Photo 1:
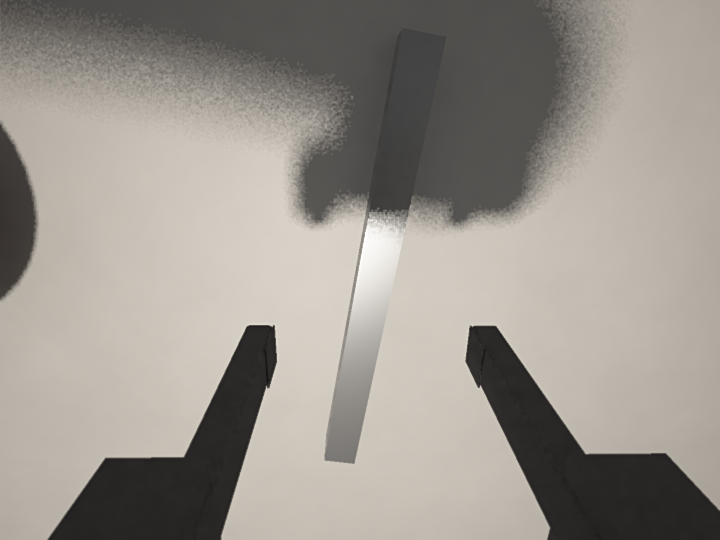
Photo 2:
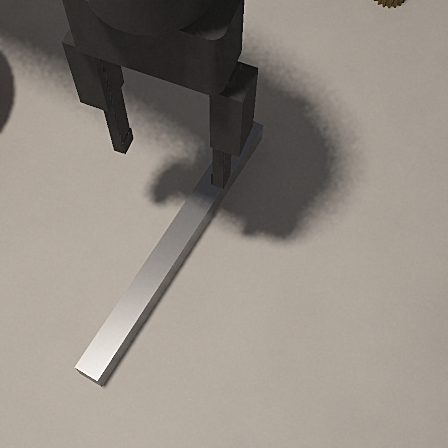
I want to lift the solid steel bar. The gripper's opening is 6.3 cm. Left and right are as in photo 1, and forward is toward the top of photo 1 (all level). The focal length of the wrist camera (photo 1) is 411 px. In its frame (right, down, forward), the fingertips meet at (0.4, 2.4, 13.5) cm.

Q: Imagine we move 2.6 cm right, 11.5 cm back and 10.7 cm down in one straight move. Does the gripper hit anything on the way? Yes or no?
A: Yes
